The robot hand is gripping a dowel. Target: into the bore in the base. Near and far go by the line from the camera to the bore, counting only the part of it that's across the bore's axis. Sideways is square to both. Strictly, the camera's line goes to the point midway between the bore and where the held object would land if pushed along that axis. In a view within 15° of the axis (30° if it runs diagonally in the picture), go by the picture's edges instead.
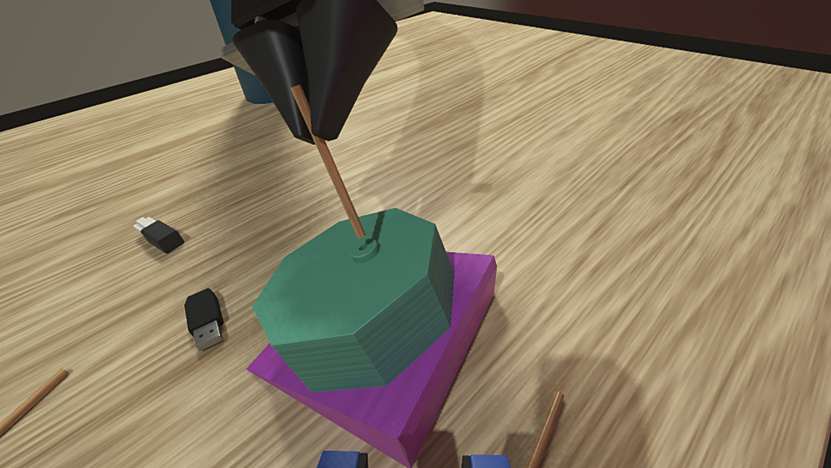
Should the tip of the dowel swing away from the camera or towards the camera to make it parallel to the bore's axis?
Away
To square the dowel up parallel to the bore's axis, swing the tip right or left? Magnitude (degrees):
Right, 4°
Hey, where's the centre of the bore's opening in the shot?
[363, 247]
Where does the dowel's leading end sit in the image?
[361, 236]
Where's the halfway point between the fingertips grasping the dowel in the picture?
[316, 139]
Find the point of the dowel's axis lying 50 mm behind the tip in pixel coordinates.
[314, 129]
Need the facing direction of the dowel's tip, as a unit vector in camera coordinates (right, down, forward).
[0.32, 0.87, 0.39]
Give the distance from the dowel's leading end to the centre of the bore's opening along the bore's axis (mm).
6.8 mm
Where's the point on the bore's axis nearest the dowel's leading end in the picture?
[357, 235]
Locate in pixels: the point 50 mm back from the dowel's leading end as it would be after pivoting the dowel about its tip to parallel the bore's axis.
[307, 134]
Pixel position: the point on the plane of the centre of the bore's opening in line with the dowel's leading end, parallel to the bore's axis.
[367, 247]
